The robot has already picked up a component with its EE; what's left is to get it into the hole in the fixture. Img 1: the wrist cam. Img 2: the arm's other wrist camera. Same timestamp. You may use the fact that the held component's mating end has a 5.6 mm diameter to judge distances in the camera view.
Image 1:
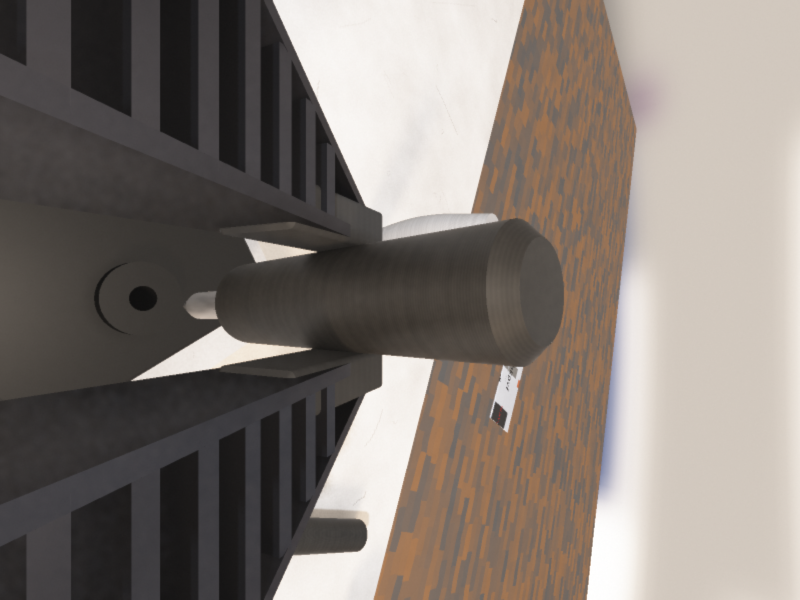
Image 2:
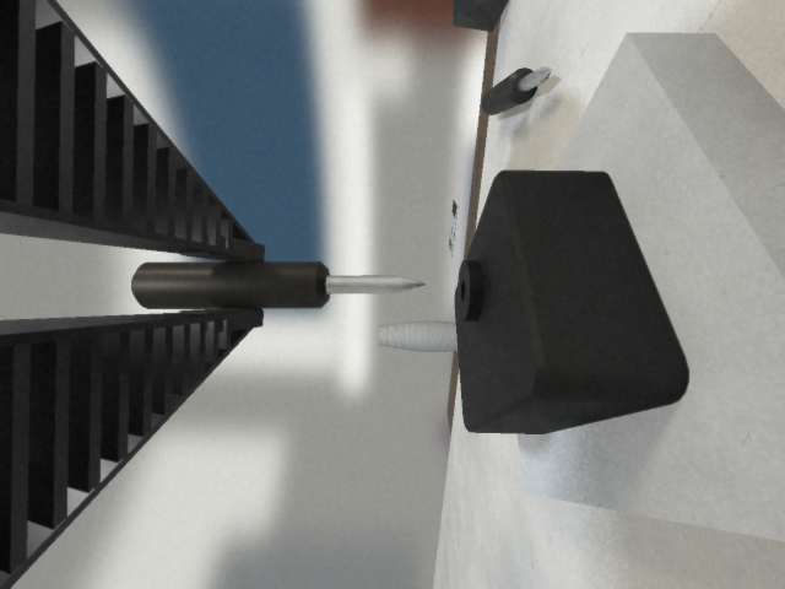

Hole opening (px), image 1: (143, 298)
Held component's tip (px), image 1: (185, 306)
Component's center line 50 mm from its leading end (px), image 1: (320, 300)
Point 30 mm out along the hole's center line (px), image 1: (201, 297)
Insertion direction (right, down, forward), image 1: [-0.76, 0.00, 0.64]
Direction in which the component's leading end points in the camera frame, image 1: [-0.75, 0.03, 0.67]
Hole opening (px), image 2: (462, 290)
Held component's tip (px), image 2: (425, 284)
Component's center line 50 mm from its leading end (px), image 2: (257, 285)
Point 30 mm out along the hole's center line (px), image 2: (357, 288)
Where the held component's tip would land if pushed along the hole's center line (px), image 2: (459, 284)
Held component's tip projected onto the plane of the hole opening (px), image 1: (167, 305)
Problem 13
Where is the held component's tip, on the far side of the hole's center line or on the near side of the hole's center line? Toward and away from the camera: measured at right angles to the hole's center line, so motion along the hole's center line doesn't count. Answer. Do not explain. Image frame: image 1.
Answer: Far side
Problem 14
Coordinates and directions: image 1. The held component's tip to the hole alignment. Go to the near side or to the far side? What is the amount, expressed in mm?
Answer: Near side, 5.2 mm
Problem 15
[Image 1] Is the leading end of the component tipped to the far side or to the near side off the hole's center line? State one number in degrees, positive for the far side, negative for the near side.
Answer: +2
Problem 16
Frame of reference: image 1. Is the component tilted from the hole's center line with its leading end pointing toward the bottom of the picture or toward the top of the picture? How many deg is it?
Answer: Down, 1°
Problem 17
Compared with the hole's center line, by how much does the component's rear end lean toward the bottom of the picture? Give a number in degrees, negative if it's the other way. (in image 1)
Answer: -1
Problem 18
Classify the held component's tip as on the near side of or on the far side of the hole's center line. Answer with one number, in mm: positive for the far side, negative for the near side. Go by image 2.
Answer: +5.2
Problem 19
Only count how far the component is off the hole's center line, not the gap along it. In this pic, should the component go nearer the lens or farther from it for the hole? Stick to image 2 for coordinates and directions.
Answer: Nearer
